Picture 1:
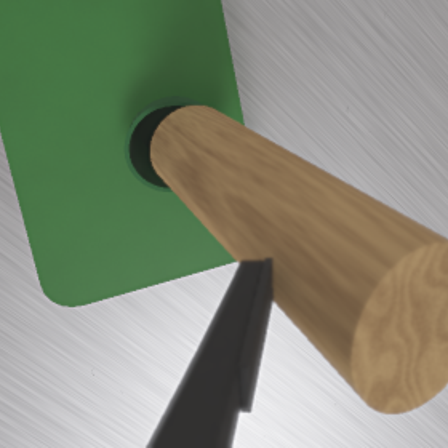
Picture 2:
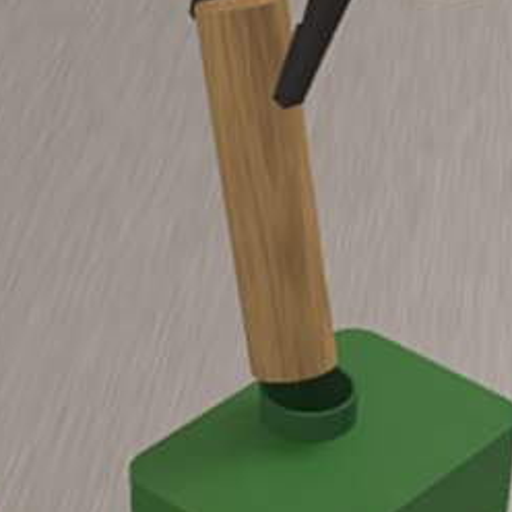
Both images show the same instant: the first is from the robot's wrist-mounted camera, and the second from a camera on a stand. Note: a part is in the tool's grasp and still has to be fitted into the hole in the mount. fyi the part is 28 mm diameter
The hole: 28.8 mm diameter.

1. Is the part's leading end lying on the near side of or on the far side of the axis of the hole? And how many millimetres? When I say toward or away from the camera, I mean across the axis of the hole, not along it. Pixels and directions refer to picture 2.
far side, 4 mm
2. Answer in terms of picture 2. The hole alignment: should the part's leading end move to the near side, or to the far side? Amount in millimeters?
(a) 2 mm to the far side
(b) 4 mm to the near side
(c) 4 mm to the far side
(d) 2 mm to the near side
b
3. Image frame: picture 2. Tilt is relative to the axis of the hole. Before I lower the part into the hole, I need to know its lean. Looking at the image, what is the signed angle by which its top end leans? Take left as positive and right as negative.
10°
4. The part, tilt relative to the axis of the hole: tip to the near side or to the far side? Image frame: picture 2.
near side
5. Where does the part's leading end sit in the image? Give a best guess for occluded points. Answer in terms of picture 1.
(193,146)
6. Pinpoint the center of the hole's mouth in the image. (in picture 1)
(174,147)
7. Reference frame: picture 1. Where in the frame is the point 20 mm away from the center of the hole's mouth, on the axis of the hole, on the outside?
(172,163)
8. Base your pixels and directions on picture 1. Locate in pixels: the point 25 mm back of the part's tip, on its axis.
(220,167)
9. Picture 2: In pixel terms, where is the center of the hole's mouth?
(308,386)
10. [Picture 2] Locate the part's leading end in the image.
(293,365)
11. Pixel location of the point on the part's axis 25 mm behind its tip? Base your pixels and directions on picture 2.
(283,291)
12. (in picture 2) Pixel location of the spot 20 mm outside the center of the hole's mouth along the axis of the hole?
(310,334)
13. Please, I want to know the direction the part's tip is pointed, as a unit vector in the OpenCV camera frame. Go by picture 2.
[0.14, 0.89, 0.44]
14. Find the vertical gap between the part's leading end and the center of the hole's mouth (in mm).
5 mm
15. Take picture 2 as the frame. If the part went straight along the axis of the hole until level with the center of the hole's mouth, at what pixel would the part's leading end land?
(293,379)
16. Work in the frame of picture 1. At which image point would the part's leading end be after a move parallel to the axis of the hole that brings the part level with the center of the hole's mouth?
(193,142)
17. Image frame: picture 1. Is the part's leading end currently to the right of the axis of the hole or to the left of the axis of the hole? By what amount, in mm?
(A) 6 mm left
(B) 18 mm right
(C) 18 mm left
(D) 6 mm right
D
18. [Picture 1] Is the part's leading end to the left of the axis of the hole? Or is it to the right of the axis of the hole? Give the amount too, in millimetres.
right, 6 mm
